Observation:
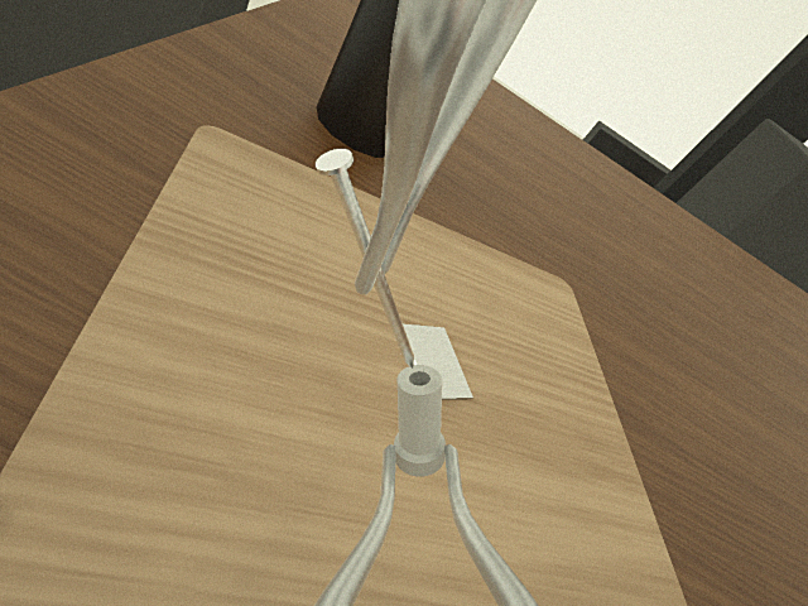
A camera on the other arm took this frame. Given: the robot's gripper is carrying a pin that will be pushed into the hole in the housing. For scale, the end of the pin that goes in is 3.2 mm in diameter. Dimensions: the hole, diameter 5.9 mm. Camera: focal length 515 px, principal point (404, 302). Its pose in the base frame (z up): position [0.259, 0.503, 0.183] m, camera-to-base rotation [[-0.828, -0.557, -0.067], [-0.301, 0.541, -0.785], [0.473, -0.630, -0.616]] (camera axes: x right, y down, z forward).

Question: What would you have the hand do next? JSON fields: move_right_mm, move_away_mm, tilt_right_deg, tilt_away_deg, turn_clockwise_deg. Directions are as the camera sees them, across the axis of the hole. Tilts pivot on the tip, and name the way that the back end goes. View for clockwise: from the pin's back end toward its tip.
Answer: {"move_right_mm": 1.9, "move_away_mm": -0.8, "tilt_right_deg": 12, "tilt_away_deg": 14, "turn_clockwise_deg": 0}
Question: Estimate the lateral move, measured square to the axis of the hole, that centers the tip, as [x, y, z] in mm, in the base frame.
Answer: [-1.8, 0.2, 1.1]
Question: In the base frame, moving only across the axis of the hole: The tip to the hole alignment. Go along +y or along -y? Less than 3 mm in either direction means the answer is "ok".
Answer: ok
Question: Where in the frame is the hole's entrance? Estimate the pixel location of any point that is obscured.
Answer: (419, 378)
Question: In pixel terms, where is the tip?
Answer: (412, 367)
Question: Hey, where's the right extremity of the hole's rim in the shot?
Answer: (430, 378)
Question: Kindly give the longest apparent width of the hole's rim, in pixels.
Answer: 21 px
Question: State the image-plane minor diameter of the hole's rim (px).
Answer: 14 px
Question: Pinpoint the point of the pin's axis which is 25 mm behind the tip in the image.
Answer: (389, 307)
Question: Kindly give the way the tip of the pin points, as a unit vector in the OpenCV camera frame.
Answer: [0.23, 0.66, 0.71]
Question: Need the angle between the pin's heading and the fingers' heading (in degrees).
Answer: 32.8°
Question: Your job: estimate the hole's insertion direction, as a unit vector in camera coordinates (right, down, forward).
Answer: [0.02, 0.84, 0.54]
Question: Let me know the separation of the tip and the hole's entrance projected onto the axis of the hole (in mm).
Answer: 3.1 mm
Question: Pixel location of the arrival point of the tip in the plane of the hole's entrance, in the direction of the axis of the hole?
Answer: (412, 376)
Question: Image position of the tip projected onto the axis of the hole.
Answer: (419, 369)
